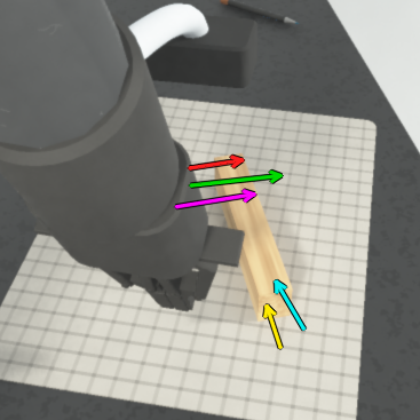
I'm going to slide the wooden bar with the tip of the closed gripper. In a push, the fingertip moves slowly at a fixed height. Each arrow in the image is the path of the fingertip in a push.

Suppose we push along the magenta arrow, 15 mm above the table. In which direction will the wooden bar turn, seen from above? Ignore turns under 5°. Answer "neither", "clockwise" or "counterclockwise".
clockwise

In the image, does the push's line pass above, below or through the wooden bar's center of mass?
Above it

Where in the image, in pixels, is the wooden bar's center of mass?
(249, 231)

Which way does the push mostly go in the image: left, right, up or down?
right
